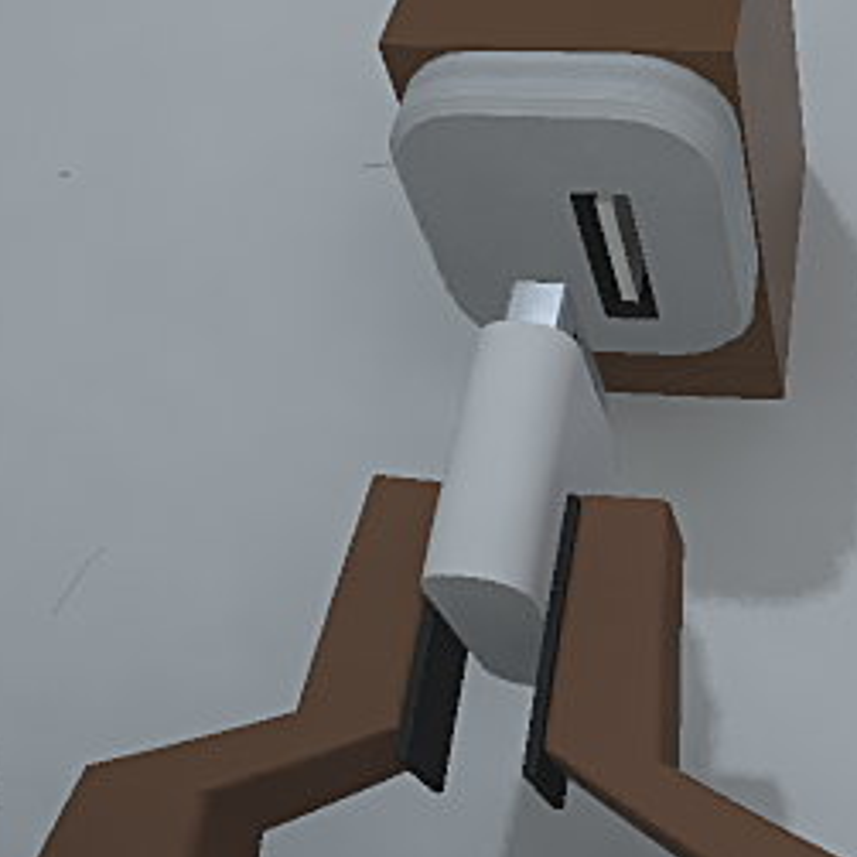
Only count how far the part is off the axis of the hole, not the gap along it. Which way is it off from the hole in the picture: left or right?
Left

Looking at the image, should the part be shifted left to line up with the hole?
No

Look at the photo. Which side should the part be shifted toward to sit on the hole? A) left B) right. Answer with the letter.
B
